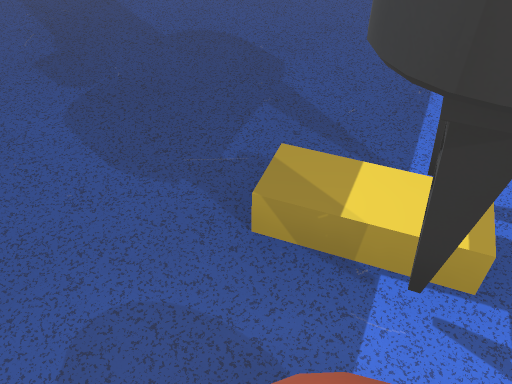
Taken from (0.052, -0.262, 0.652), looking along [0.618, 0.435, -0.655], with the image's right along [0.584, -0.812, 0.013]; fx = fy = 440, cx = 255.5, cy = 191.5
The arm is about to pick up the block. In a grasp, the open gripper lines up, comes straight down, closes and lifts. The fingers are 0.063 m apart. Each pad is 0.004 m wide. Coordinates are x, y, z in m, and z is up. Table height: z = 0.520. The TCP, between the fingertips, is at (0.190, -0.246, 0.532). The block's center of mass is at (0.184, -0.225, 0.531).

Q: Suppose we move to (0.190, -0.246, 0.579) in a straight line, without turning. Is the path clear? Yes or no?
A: Yes
